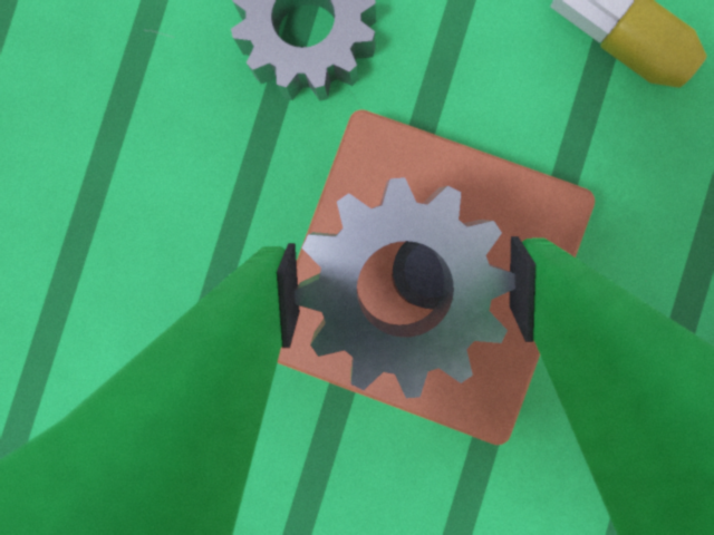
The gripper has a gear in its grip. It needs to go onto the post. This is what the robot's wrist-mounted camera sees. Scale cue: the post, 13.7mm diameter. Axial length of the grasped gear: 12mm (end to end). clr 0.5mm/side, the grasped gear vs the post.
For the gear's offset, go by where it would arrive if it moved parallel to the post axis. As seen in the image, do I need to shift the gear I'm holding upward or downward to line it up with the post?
upward
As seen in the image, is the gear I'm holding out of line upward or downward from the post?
downward
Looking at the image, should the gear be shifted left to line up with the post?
No
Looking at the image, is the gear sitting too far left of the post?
Yes
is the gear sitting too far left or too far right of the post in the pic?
too far left
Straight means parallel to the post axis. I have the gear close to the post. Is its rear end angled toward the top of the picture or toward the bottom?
Bottom
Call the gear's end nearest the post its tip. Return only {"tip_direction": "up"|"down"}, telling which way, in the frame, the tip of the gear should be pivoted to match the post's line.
{"tip_direction": "down"}
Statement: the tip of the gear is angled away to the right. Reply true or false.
false
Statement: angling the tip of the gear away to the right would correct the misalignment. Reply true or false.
true
